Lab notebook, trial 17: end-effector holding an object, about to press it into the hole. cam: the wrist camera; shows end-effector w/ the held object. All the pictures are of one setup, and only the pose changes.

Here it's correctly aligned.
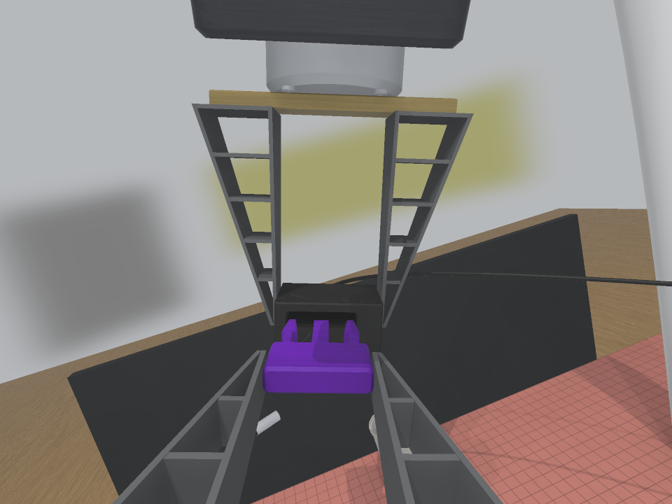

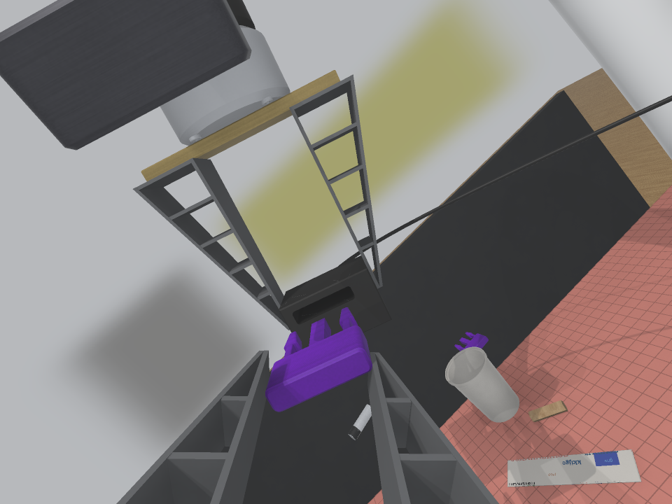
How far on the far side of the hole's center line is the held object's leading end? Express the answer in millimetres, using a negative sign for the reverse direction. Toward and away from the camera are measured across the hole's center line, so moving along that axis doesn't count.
0.3

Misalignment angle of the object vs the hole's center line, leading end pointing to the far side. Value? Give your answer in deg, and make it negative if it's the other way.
0

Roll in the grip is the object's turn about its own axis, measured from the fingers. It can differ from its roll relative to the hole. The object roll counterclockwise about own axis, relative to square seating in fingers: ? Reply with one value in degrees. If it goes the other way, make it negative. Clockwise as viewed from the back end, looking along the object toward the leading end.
28

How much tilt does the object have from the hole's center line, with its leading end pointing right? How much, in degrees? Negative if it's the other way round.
0
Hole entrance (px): [323, 305]

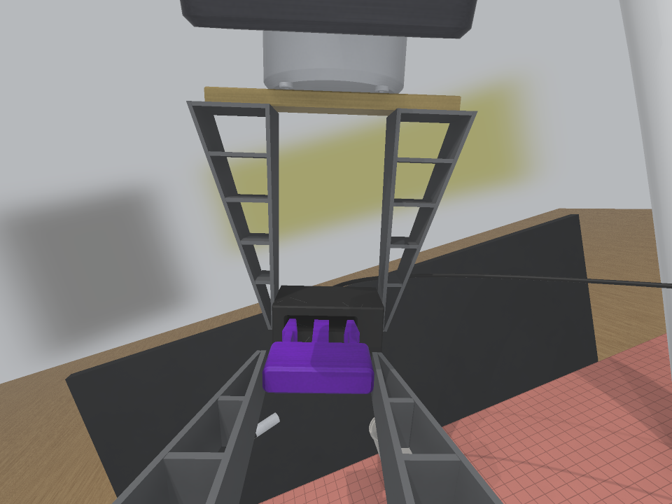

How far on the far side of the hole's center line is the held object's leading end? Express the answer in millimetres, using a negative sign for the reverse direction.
-0.2

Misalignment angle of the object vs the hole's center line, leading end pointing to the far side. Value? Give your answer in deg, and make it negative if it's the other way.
0

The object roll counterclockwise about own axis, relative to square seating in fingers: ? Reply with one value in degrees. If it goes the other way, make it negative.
0

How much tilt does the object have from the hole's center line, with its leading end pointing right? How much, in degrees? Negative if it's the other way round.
0
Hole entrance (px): [320, 323]
